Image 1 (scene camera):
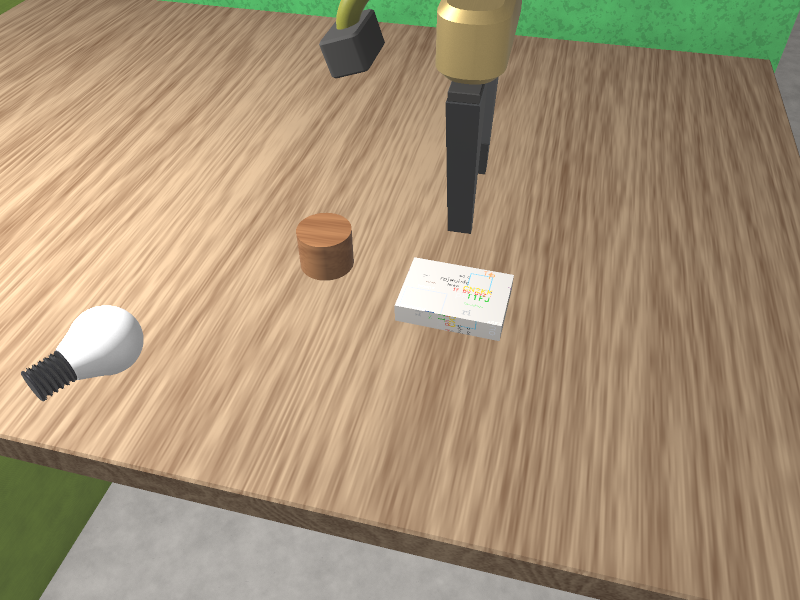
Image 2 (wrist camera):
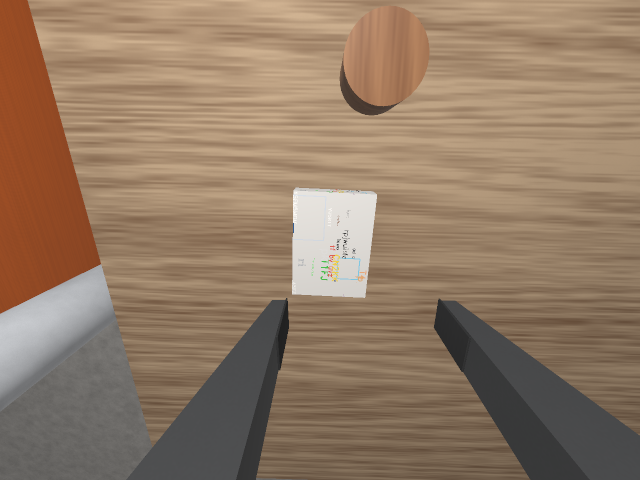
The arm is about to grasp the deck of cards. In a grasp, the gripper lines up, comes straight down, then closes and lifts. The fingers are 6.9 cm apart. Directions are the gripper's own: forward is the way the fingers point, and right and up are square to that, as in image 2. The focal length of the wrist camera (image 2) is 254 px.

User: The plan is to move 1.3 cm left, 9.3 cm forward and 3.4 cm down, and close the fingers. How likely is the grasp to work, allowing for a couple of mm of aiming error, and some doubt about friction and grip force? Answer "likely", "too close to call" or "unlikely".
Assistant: likely

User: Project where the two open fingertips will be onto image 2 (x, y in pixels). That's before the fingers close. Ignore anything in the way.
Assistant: (289, 283) and (370, 283)

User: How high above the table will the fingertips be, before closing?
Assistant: 0.4 cm

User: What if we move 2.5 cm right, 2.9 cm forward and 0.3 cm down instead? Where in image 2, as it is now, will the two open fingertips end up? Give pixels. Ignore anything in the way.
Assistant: (338, 288) and (458, 288)

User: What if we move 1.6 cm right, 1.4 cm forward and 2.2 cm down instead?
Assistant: (323, 332) and (449, 333)

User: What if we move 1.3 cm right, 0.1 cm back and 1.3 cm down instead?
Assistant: (316, 336) and (460, 337)

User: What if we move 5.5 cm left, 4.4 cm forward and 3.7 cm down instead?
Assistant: (218, 321) and (319, 321)

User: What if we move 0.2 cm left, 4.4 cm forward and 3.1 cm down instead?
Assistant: (296, 314) and (399, 314)

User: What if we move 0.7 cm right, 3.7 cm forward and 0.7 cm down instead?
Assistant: (308, 287) and (421, 287)

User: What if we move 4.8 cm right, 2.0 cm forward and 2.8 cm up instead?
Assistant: (384, 243) and (522, 243)

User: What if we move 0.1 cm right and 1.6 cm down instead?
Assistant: (292, 340) and (433, 340)
